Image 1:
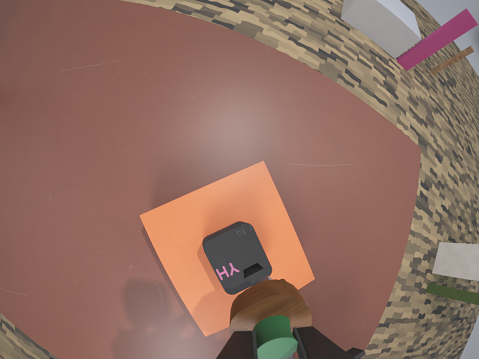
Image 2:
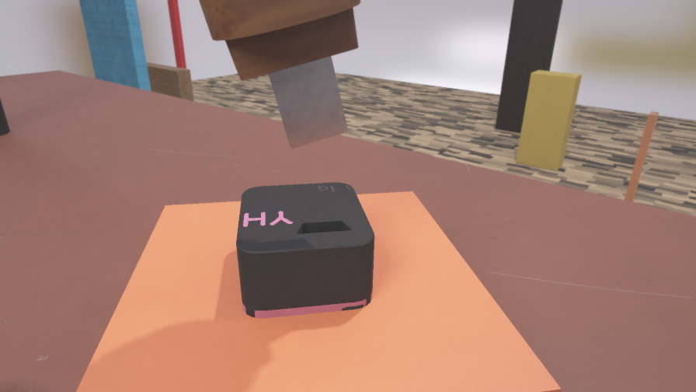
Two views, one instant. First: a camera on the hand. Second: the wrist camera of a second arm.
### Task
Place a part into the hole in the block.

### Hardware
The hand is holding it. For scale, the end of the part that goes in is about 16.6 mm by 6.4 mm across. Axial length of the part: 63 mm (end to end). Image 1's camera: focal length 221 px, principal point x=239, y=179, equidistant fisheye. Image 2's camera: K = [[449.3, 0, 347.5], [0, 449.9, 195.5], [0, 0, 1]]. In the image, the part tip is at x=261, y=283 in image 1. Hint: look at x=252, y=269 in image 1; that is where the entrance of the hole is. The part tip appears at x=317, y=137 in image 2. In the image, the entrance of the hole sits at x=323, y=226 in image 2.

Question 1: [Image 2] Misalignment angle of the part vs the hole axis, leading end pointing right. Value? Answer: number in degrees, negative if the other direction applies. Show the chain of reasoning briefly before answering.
Leading end at x=317, y=137
30 mm back along its center line: x=287, y=25
If it were straight, that would be at x=315, y=21
The difference has a component of 27.4 px left
At about 4.04 px/mm, that's 27.4 / 4.04 = 6.8 mm
Its rear end leans asin(6.8 / 30) = 13° that way, so its leading end points right
So: 13

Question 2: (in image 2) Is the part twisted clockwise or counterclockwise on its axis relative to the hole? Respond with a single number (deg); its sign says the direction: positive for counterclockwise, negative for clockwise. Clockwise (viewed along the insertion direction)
7

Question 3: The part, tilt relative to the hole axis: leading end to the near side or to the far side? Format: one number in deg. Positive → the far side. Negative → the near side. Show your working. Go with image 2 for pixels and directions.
If it were straight, the part would be seen about 74° from end-on
It's seen about 71° from end-on
Its rear end leans 74 - 71 = 3° to the near side, so its leading end points to the far side
So: 3
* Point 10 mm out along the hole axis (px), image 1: x=255, y=273
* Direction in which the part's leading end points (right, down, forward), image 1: [0.00, 0.00, 1.00]
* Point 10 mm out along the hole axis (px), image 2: x=323, y=196
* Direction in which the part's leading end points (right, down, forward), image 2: [0.21, 0.86, 0.46]
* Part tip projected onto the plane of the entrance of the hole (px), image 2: x=318, y=228
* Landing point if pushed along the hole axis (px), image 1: x=250, y=271
